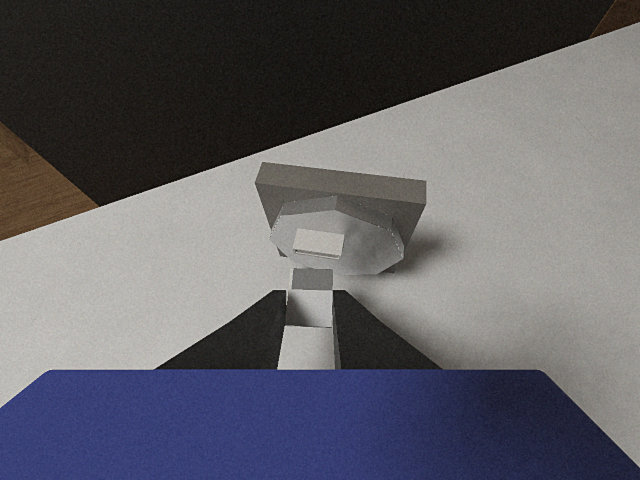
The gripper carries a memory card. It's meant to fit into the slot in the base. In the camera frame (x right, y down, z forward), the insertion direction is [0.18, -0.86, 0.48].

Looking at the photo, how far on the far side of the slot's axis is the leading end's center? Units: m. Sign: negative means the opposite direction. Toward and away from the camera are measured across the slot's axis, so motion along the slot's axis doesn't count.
0.0002
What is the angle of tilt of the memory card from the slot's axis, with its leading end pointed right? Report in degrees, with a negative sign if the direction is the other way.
-7
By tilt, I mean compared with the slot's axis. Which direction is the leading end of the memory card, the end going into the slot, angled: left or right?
left
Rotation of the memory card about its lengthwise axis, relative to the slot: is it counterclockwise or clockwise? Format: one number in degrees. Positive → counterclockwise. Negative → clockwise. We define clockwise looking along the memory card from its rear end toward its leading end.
0
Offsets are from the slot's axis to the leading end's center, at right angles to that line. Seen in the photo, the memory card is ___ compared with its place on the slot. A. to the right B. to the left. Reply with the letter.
B
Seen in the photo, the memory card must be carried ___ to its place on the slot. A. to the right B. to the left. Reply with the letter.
A
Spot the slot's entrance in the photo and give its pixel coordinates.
[316, 254]
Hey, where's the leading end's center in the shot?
[311, 269]
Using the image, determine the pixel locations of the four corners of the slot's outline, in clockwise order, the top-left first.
[295, 250], [338, 256], [338, 258], [296, 252]
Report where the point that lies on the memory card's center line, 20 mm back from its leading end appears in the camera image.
[309, 303]
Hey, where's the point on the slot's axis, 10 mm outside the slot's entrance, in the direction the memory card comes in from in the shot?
[313, 270]
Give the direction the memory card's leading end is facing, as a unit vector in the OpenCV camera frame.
[0.04, -0.87, 0.50]
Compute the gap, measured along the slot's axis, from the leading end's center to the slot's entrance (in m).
0.0096
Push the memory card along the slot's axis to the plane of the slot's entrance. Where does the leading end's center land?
[315, 254]
